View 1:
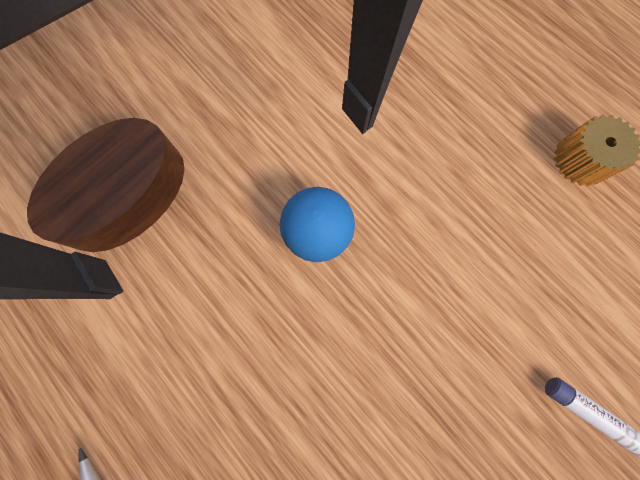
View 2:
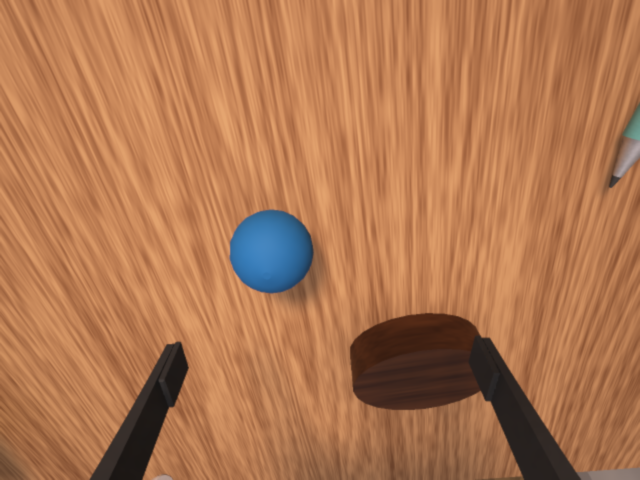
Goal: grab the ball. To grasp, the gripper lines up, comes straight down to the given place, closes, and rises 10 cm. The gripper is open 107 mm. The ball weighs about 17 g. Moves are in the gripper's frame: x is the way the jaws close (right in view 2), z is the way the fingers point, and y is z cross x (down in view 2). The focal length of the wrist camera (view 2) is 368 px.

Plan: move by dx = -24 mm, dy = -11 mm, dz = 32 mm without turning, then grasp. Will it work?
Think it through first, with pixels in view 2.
Open fingertips: (148, 281) and (394, 275)
Their height above the table: 32 mm
Way in: clear.
The fingers overlap it by 6 mm from their tips.
They meet a corner or a slope.
That's too steep for friction to hold.
Answer: No

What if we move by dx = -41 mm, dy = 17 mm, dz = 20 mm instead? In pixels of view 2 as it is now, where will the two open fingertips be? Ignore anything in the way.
(116, 347) and (354, 342)

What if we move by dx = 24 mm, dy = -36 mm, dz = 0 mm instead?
(235, 276) and (566, 268)
